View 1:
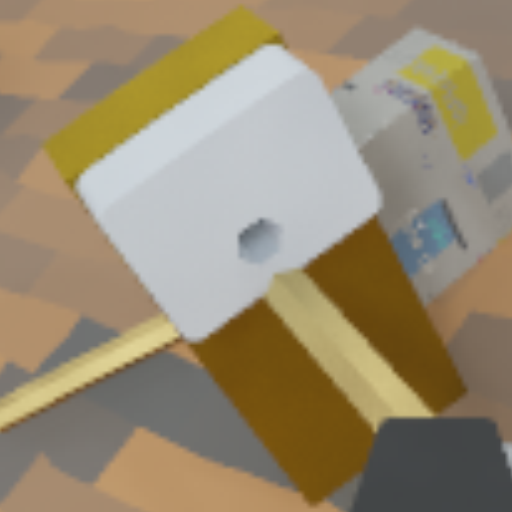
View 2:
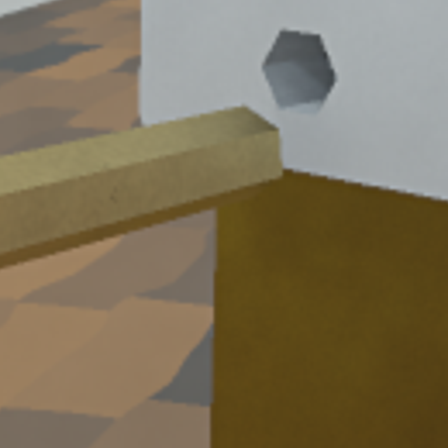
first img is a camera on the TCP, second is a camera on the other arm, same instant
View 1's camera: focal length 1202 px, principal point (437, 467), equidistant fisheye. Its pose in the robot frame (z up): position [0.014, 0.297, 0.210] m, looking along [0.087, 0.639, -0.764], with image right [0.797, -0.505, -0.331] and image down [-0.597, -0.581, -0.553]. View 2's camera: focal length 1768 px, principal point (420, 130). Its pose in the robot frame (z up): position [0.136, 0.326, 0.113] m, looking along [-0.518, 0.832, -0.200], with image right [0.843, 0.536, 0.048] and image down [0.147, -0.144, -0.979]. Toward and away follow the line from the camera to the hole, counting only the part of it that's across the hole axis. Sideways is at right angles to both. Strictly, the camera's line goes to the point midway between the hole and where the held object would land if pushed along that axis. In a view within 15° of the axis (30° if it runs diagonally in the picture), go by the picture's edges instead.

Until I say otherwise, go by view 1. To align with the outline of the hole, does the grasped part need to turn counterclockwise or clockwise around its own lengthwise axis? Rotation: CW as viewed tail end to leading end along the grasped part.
Counterclockwise

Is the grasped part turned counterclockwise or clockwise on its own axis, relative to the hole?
Clockwise

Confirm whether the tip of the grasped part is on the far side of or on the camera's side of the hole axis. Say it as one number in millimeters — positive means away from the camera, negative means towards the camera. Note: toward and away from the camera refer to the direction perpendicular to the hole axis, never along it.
+7.2
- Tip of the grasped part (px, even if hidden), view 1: (286, 288)
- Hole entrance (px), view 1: (260, 241)
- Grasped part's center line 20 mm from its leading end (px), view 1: (336, 345)
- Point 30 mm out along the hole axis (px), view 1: (334, 324)
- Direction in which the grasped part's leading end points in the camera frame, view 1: [-0.50, -0.58, 0.64]
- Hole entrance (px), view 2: (299, 72)
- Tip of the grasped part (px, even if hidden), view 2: (252, 150)
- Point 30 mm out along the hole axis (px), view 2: (96, 112)
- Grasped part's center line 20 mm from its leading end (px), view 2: (116, 184)
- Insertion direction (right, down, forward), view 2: [0.54, -0.14, 0.83]
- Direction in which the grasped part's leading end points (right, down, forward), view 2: [0.54, -0.14, 0.83]
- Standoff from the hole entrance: 6.1 mm
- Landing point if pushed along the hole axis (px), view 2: (288, 141)
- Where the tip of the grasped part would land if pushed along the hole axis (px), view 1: (273, 272)

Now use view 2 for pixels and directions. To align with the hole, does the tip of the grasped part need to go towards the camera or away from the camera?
Towards

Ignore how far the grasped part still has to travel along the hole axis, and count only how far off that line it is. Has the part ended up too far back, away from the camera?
Yes
